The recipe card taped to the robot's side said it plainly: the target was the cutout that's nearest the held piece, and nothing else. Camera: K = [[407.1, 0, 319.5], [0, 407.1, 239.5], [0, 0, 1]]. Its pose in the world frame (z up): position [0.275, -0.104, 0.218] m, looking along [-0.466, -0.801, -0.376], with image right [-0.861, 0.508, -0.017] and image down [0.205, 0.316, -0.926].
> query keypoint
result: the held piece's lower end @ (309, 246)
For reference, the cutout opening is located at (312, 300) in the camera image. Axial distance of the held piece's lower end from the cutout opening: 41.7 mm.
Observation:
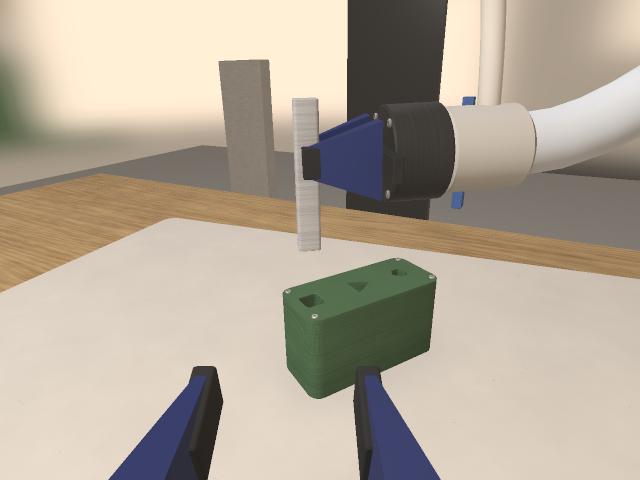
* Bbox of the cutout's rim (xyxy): [297, 292, 326, 307]
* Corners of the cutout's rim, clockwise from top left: (297, 298), (316, 292), (326, 301), (308, 307)
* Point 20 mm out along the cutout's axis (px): (311, 275)
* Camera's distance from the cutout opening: 29.8 cm
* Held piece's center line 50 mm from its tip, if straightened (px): (307, 175)
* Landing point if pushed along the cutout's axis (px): (310, 299)
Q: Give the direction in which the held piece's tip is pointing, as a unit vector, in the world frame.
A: [0.00, 0.00, -1.00]
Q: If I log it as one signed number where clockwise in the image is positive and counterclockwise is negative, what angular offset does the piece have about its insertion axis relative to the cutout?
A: 24°
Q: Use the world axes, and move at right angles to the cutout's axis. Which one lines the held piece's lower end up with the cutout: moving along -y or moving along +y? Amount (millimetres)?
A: +y, 1.1 mm
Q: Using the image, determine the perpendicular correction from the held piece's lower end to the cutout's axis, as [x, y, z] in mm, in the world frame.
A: [-0.6, 1.1, 0.0]
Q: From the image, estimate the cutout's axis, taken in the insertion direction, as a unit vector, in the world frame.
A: [0.00, 0.00, -1.00]
